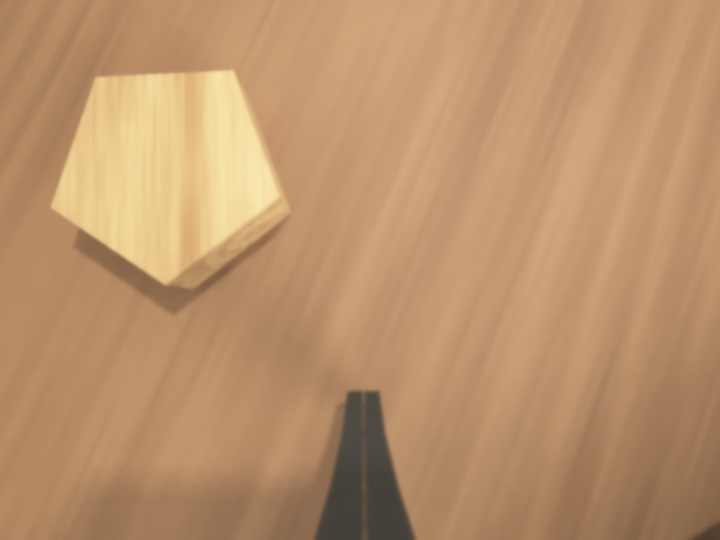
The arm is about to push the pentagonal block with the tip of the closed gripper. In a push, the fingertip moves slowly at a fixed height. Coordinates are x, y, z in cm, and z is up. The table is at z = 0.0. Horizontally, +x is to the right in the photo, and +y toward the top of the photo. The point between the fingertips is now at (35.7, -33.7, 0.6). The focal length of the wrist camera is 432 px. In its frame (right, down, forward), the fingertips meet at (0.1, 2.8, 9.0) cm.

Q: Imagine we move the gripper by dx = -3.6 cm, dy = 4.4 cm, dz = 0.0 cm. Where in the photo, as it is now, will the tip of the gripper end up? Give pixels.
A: (196, 200)

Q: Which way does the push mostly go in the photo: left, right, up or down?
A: up

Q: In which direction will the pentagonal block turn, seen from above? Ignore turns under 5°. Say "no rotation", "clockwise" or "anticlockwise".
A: no rotation

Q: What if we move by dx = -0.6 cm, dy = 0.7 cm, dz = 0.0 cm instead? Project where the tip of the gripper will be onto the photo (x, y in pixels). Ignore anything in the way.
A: (333, 373)
